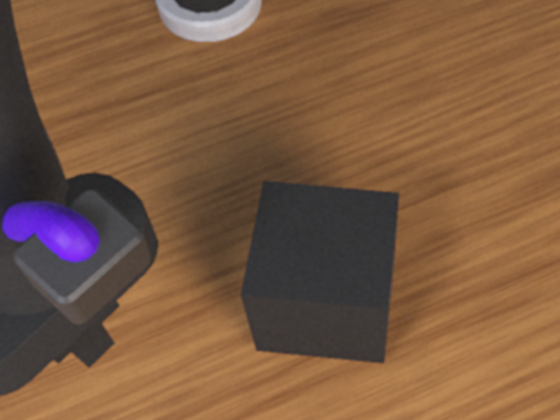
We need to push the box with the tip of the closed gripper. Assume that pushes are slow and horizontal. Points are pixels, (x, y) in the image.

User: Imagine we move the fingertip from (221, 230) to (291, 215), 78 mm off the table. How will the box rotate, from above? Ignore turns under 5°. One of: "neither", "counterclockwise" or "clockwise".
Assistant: clockwise
